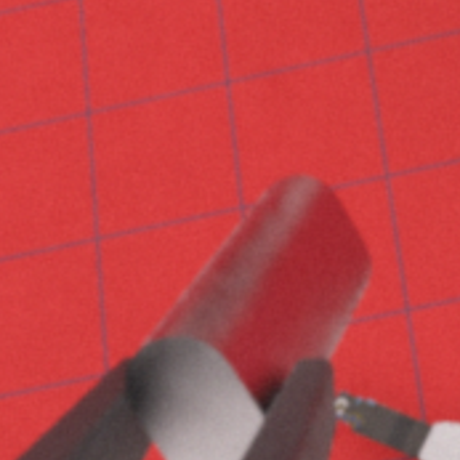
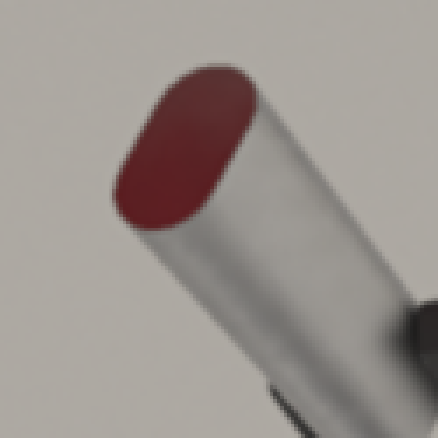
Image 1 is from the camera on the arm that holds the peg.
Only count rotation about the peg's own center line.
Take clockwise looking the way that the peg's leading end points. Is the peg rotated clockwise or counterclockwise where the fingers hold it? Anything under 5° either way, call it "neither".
counterclockwise
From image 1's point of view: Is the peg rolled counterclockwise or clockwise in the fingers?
counterclockwise
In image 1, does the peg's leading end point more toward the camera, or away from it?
away
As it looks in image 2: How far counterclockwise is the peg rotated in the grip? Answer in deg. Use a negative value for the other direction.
-28
